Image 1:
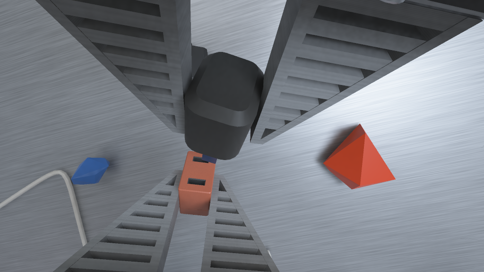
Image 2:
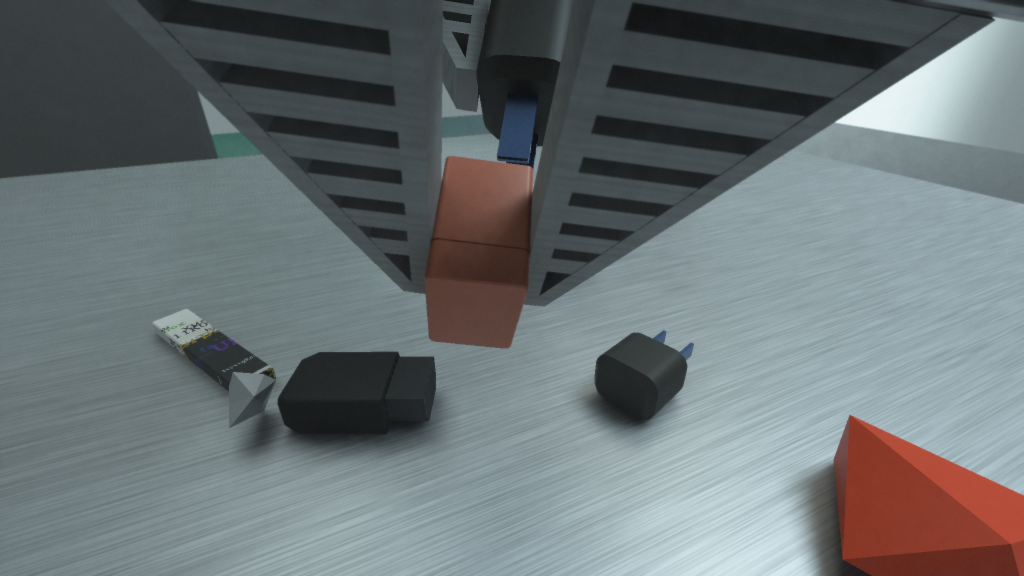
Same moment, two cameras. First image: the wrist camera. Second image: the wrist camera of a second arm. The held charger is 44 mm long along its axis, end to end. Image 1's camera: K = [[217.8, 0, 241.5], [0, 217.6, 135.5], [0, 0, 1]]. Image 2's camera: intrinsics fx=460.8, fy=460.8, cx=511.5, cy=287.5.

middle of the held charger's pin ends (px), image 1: x=213, y=148
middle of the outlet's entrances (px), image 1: x=198, y=170
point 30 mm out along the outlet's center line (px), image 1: x=201, y=124
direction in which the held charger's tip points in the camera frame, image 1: [-0.22, 0.51, 0.83]
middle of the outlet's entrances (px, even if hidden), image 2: x=485, y=203
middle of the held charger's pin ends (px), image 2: x=514, y=178
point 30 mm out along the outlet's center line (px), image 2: x=497, y=99
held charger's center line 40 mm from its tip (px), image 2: x=537, y=33
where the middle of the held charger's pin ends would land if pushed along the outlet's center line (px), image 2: x=510, y=222
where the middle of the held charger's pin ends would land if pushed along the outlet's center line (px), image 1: x=211, y=163
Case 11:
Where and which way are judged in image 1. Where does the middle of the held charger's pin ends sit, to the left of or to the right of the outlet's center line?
right
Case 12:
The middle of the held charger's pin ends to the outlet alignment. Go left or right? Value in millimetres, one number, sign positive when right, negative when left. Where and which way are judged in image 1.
-5.7
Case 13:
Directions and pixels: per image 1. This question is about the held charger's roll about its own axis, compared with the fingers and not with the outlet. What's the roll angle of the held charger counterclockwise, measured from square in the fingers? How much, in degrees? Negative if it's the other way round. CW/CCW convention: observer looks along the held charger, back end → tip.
-9
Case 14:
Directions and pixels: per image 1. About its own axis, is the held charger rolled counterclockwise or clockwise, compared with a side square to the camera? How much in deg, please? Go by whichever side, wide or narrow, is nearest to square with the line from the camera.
clockwise, 5°
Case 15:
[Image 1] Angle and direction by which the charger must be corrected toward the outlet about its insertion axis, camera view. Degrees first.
9° counterclockwise
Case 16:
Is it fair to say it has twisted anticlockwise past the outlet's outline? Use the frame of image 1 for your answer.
No
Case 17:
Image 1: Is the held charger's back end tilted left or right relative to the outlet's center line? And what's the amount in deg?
right, 3°
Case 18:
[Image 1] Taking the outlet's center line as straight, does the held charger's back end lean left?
no
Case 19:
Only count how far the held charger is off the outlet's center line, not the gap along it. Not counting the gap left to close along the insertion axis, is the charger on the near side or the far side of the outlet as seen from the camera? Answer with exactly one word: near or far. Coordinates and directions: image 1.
far
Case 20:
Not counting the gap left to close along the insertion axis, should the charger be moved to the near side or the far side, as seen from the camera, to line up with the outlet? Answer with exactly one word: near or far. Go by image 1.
near
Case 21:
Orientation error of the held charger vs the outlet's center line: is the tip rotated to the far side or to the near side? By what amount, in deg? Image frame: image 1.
far side, 13°
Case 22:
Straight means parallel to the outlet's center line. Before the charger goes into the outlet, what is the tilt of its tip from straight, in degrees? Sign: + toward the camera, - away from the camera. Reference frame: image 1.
-13°
